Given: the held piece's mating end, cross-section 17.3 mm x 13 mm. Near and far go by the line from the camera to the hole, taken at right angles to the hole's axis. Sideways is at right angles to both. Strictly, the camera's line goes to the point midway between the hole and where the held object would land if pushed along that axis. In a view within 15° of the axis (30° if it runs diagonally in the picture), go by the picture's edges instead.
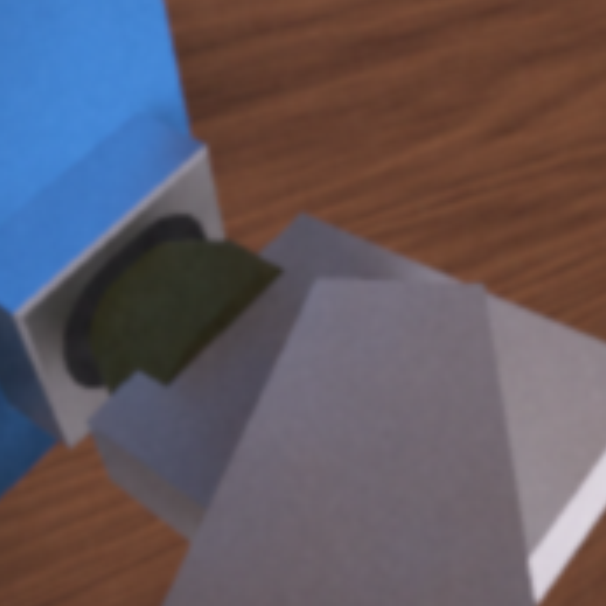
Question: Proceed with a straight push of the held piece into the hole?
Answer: Yes. It's lined up and straight, so slide it straight in.
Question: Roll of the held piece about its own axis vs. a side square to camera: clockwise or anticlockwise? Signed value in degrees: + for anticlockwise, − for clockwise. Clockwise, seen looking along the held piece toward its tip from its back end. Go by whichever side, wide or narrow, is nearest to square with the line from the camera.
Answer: -27
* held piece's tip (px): [141, 303]
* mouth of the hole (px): [138, 301]
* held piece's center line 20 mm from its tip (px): [329, 414]
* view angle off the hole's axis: 56°
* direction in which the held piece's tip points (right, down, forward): [-0.83, -0.34, 0.45]
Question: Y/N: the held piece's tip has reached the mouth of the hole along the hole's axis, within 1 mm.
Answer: yes
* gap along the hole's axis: 0.4 mm
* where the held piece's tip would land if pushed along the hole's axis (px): [138, 301]
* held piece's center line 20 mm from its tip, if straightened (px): [329, 414]
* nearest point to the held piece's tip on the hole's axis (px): [141, 303]
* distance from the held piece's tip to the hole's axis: 0.0 mm
